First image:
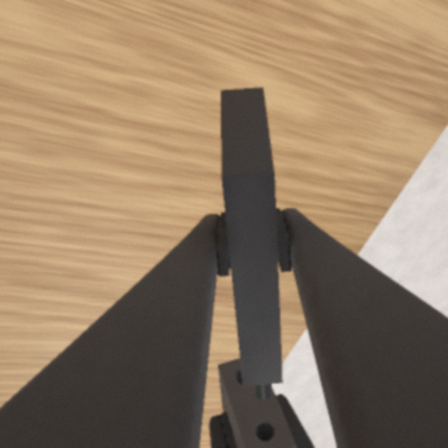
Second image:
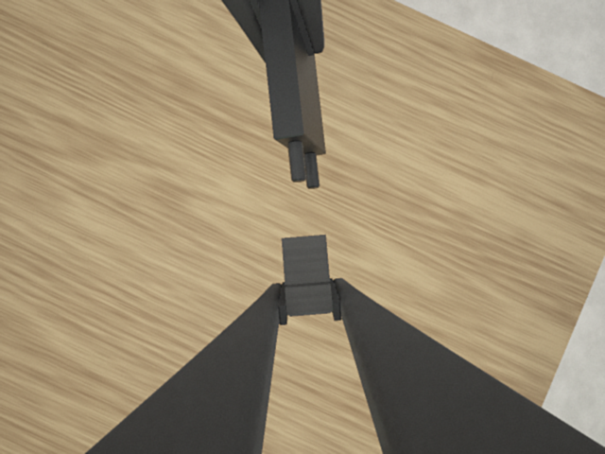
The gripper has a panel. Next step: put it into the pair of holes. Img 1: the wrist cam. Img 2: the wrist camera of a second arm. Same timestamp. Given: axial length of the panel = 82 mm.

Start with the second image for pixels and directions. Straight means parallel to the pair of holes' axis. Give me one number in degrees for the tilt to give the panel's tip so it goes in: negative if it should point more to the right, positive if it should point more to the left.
+2°
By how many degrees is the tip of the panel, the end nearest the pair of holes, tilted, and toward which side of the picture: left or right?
2° to the right
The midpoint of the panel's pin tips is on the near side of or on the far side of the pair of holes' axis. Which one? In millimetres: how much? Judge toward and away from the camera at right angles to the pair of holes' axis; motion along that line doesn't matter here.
Near side, 1.1 mm
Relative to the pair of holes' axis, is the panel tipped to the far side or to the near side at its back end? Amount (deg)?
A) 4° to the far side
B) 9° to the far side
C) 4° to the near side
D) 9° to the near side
C
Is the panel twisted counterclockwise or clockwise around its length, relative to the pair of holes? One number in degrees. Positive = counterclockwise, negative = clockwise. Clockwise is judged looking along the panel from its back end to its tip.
-16
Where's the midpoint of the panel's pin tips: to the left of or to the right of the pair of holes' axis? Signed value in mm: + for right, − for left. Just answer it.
2.5
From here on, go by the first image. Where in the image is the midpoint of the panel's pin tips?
[261, 360]
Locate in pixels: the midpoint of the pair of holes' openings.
[254, 402]
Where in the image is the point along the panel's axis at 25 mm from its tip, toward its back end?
[257, 303]
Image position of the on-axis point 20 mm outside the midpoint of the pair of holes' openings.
[251, 358]
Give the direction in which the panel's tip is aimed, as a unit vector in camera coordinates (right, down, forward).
[0.06, 0.84, 0.55]
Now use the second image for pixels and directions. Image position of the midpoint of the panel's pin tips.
[306, 185]
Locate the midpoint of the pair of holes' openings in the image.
[304, 240]
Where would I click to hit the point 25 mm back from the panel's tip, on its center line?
[298, 115]
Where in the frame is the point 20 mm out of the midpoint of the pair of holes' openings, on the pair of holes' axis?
[299, 184]
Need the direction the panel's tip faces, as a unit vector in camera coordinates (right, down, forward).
[0.11, 0.99, -0.07]
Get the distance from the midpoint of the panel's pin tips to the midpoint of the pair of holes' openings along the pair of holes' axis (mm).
19.3 mm
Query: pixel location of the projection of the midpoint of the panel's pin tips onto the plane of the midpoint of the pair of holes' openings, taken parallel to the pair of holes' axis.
[311, 239]
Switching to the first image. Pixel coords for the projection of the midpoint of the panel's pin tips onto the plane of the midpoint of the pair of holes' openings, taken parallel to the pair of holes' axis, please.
[263, 402]
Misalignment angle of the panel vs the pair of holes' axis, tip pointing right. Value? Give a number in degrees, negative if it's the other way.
1
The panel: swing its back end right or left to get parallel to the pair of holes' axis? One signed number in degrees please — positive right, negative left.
1
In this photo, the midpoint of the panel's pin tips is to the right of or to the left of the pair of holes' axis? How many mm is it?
Right, 2.7 mm
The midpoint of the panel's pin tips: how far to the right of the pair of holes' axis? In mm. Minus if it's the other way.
2.7
